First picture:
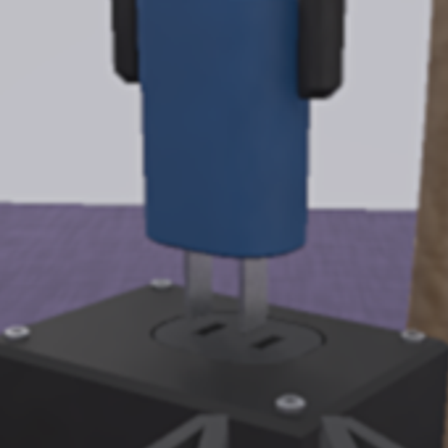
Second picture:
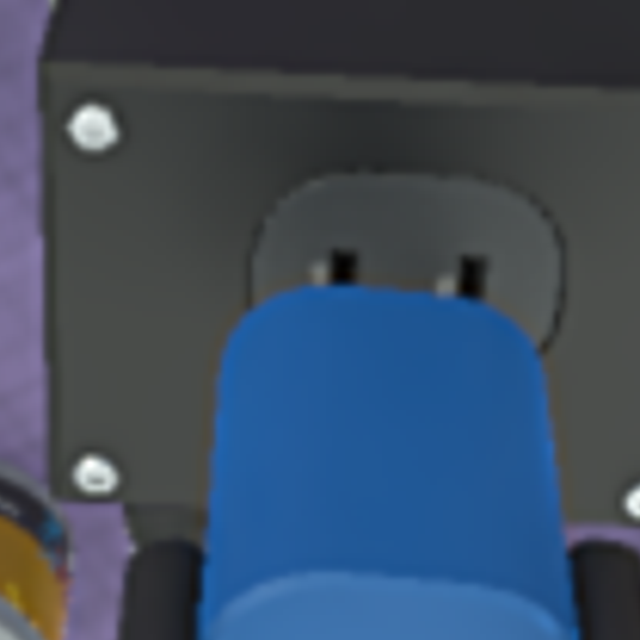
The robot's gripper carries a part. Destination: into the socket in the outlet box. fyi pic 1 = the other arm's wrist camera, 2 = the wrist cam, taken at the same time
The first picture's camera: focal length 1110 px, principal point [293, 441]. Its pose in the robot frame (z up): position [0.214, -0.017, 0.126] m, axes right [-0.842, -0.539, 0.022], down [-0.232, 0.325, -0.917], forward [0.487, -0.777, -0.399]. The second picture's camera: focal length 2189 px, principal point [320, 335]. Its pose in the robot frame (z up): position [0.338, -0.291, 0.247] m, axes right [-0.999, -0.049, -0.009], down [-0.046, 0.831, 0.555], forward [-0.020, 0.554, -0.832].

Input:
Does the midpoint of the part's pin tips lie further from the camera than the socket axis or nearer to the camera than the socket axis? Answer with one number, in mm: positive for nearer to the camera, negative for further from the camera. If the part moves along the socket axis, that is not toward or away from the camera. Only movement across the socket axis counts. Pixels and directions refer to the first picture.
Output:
-1.6
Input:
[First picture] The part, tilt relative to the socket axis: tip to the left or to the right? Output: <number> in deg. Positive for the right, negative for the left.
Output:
0
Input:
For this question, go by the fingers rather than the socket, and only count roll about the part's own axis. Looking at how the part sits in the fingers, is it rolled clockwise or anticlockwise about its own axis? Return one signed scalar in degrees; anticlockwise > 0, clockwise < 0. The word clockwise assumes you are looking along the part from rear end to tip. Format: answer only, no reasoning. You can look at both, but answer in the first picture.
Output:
-7
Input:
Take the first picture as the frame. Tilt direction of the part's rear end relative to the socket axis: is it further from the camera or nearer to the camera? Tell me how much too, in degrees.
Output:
0°
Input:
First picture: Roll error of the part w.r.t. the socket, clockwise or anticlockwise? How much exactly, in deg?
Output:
clockwise, 3°
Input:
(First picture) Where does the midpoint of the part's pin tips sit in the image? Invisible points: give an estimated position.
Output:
[225, 322]
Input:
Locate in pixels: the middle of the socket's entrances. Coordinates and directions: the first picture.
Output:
[237, 335]
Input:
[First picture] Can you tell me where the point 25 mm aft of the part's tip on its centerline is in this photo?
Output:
[225, 185]
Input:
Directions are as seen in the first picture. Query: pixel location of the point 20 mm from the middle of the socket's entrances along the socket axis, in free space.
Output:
[238, 226]
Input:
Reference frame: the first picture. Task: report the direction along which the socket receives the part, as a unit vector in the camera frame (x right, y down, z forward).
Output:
[-0.02, 0.92, 0.40]
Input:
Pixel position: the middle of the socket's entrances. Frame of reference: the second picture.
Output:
[406, 286]
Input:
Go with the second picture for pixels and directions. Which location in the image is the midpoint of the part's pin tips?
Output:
[378, 294]
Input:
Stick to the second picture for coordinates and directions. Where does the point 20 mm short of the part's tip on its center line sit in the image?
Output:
[381, 414]
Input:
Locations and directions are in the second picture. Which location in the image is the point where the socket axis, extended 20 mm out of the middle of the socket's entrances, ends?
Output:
[412, 404]
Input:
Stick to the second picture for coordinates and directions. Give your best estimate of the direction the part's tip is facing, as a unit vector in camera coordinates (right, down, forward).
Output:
[0.01, -0.55, 0.83]
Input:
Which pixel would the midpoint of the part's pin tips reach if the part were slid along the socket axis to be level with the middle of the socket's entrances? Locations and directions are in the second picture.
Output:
[378, 284]
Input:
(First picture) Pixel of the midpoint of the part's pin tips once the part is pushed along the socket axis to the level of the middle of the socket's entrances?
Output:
[225, 332]
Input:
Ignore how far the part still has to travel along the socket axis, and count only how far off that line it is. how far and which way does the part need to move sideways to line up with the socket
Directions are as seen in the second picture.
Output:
2.8 mm right
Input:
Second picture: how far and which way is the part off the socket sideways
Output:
2.8 mm left
